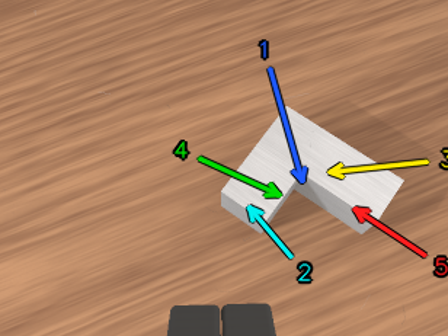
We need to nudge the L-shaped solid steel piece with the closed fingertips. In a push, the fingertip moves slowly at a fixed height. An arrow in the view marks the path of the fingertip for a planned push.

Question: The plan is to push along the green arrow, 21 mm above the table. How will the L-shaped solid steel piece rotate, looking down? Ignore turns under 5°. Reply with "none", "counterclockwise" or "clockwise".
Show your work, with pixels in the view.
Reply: The push goes from (200, 158) to (278, 194).
In the view, it goes mostly right.
The center of mass is at (304, 176). Projected to the push's height, it's at (307, 171).
The push's line passes below the center of mass.
Pushing right, below the center of mass, turns it counterclockwise.
Answer: counterclockwise
